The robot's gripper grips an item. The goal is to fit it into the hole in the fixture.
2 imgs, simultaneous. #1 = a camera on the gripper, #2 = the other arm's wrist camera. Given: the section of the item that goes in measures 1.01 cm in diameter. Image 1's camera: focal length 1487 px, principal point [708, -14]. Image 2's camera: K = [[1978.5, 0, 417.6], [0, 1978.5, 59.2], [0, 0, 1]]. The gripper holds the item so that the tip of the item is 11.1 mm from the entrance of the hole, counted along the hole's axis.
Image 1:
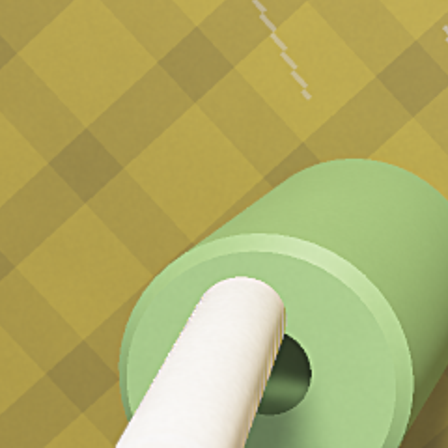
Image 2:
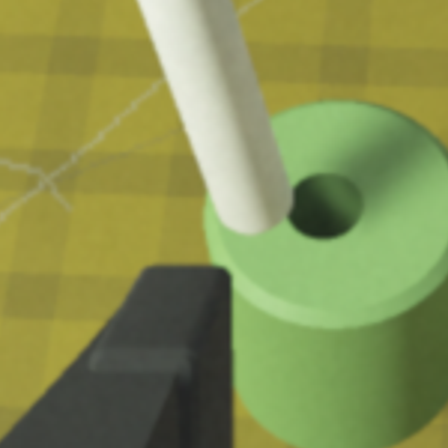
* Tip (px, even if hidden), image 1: [241, 318]
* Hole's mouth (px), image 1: [267, 372]
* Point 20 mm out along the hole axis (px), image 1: [205, 439]
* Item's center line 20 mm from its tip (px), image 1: [212, 381]
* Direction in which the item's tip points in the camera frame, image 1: [-0.16, -0.09, 0.98]
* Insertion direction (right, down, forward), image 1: [0.04, -0.10, 0.99]
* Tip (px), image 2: [256, 206]
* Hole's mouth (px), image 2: [324, 206]
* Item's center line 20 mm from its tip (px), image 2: [222, 105]
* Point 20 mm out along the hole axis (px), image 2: [317, 125]
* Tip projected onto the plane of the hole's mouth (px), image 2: [262, 248]
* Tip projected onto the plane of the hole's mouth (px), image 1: [274, 288]
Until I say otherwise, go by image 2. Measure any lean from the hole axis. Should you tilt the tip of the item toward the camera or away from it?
away
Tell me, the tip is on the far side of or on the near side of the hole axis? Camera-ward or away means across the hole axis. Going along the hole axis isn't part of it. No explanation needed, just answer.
Near side
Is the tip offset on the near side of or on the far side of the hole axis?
Near side
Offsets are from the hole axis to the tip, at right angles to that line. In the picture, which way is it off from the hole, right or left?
left
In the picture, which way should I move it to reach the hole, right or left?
right
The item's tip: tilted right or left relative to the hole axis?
Right
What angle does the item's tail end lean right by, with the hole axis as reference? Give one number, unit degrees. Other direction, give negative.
-8
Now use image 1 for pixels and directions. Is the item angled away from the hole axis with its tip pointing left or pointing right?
Left
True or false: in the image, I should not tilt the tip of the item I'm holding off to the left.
True
